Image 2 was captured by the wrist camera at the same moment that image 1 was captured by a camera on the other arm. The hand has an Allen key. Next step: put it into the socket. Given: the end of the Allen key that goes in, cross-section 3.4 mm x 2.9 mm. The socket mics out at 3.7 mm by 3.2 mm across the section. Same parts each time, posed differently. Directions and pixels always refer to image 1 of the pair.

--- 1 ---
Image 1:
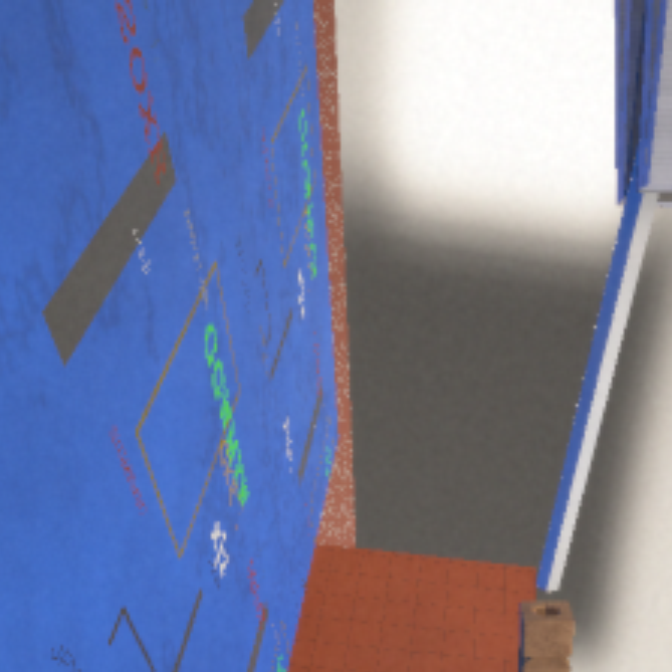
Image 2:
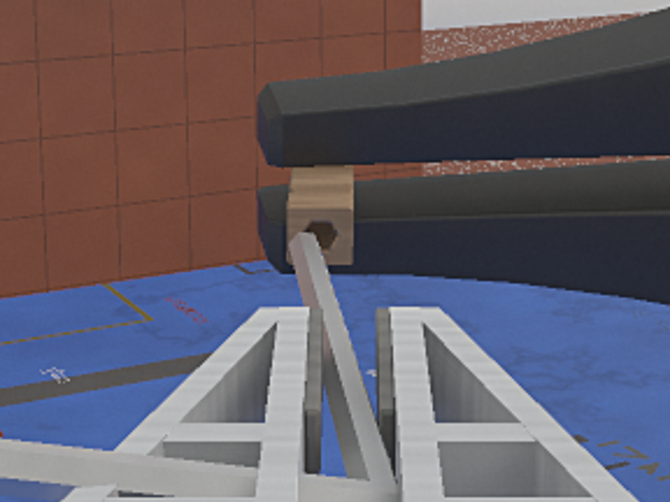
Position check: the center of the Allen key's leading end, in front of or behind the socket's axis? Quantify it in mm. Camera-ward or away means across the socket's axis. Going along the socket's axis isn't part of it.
2 mm behind

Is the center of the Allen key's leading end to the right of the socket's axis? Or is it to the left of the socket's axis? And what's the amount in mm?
0 mm
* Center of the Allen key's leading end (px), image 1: (547,586)

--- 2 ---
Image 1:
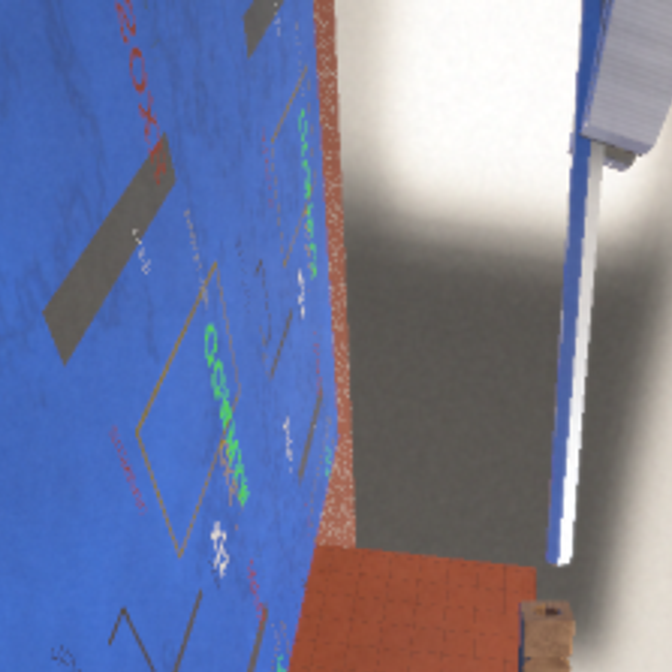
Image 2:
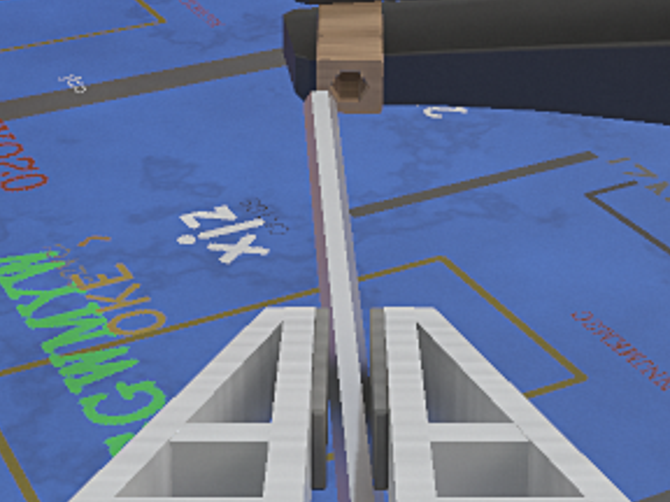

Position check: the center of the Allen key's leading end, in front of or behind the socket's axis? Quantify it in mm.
3 mm behind

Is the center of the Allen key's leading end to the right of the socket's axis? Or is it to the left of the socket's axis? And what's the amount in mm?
1 mm right
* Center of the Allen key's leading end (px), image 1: (557,561)
